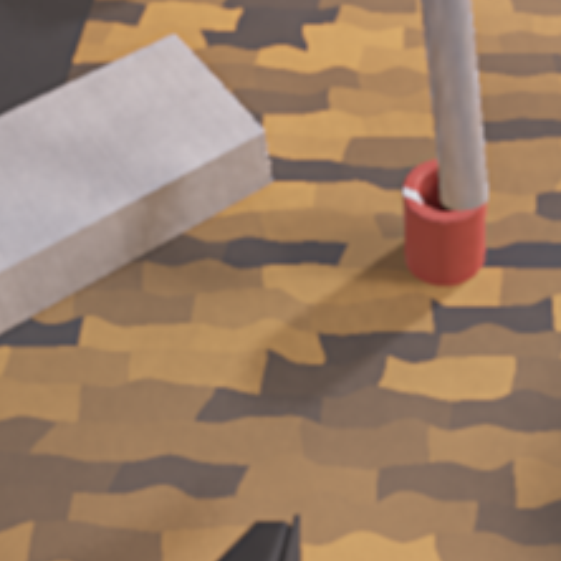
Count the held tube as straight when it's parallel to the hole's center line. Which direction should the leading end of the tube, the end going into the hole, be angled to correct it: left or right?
left
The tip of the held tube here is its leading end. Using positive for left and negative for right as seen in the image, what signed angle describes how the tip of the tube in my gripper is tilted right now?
-5°
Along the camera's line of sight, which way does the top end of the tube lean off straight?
Away from the camera
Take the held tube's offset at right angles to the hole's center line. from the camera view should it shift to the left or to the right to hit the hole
to the left
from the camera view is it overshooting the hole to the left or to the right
to the right
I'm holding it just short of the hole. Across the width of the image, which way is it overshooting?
To the right.
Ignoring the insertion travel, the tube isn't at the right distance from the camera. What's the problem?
It's too close to the camera.
